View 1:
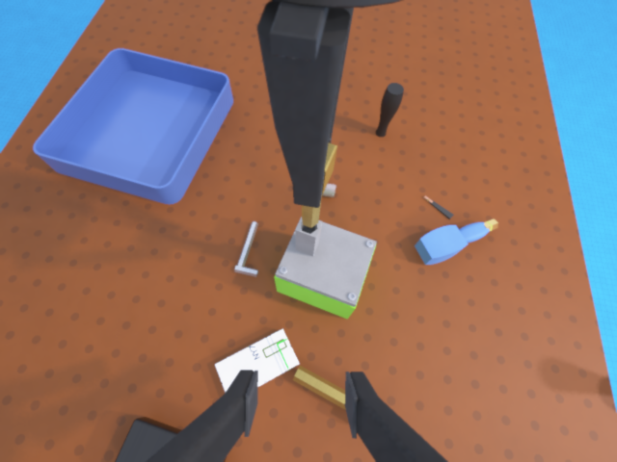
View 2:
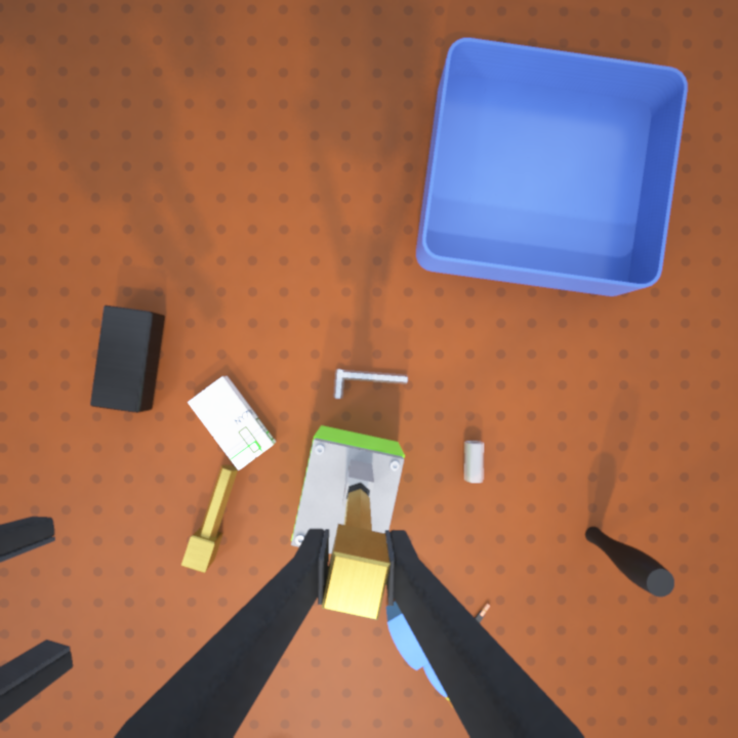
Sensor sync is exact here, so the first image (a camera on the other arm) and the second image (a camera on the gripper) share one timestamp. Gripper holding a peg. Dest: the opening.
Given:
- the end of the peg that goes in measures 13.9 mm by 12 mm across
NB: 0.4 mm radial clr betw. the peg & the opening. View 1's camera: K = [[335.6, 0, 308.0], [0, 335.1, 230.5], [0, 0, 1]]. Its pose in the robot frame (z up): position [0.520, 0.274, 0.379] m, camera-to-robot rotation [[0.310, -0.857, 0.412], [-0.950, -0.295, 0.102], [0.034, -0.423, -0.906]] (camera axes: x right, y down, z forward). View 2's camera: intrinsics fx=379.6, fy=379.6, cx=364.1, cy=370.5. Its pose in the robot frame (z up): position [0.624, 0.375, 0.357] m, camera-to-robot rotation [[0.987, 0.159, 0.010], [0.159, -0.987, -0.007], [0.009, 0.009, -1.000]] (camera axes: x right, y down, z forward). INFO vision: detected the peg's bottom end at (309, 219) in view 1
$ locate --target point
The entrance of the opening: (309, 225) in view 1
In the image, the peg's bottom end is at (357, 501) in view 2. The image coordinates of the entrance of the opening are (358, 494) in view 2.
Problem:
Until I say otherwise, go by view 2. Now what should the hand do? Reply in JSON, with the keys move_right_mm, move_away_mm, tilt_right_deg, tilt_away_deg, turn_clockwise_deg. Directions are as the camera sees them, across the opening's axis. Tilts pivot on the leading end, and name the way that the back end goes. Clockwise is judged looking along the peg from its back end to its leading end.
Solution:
{"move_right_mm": 0.1, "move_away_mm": -0.3, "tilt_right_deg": 0, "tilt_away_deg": 0, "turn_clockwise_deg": 0}
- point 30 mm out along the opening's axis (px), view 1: (310, 207)
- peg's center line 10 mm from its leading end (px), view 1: (310, 213)
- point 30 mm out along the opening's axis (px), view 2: (357, 514)
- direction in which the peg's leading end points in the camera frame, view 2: [-0.01, -0.01, 1.00]
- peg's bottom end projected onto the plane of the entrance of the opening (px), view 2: (358, 494)
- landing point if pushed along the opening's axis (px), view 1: (309, 225)
